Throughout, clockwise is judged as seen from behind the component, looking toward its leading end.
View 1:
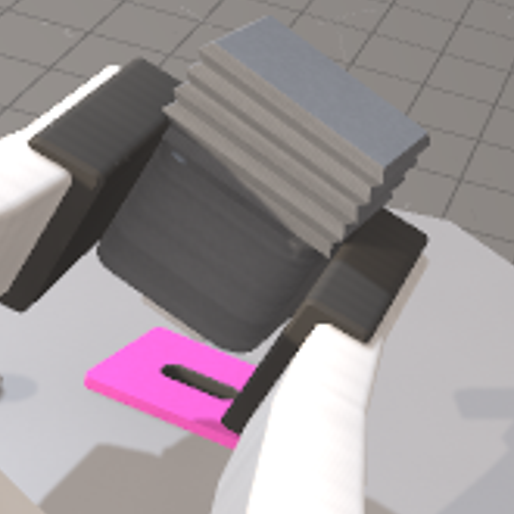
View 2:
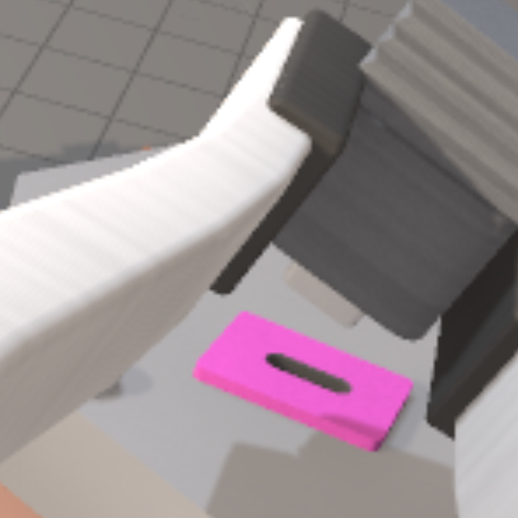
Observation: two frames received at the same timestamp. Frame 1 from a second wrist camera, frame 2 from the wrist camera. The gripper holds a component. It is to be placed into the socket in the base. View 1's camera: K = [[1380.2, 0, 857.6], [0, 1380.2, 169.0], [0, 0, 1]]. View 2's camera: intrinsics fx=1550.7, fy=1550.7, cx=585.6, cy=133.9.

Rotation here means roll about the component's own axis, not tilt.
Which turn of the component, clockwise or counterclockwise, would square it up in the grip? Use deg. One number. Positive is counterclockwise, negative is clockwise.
8
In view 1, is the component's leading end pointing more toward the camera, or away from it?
Away
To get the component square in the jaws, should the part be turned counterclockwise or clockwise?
Counterclockwise
